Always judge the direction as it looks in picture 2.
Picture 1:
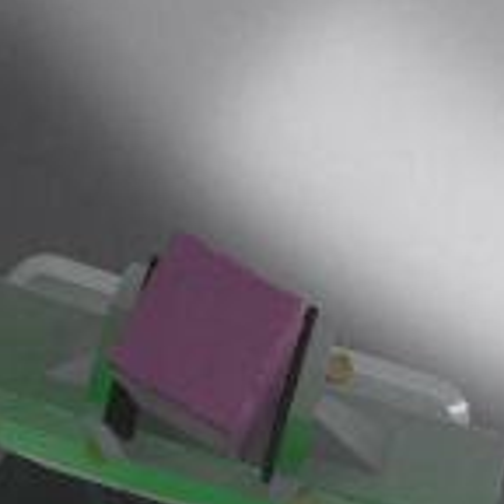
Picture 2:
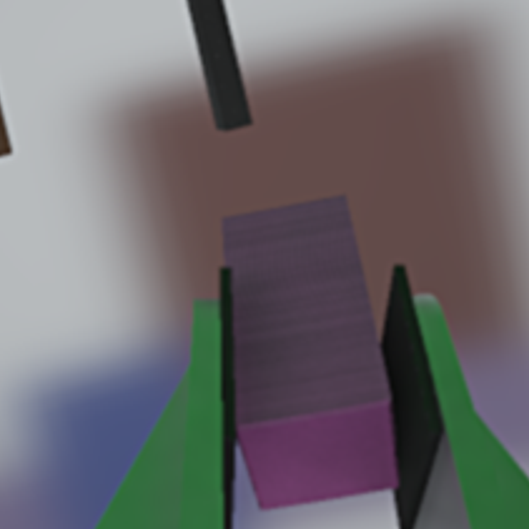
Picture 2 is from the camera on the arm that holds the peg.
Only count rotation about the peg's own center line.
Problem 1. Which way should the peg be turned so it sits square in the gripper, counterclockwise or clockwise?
clockwise

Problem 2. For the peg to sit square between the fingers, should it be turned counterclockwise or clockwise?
clockwise

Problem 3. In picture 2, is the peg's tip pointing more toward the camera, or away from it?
away
